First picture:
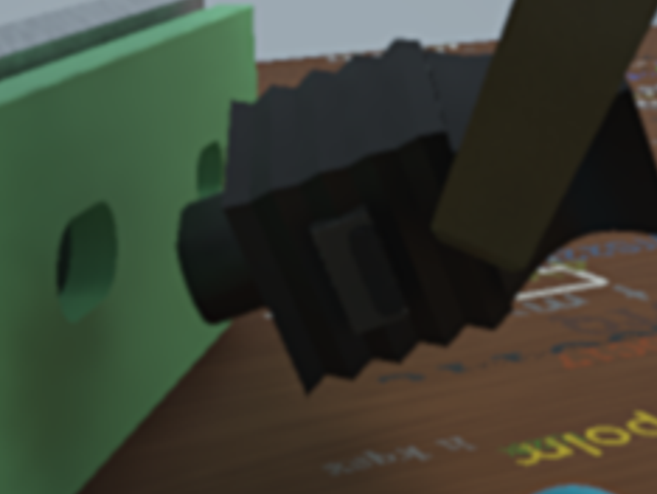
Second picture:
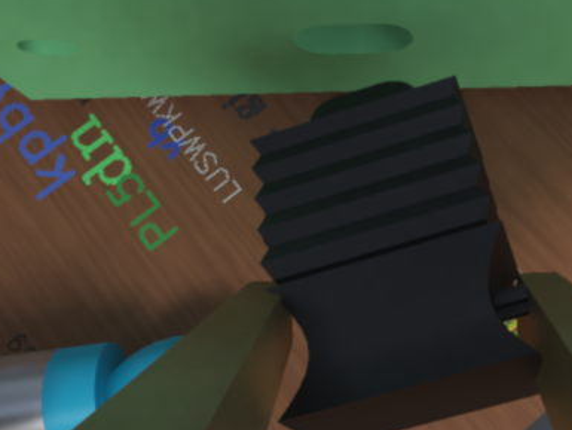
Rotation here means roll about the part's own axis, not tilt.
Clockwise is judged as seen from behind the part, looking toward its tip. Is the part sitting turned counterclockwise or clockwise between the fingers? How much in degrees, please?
Counterclockwise, 15 degrees

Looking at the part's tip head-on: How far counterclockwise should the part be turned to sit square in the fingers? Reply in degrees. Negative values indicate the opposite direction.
15

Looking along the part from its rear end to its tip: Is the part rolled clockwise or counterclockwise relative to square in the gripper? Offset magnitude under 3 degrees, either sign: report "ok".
Counterclockwise

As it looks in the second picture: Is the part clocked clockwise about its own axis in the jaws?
No
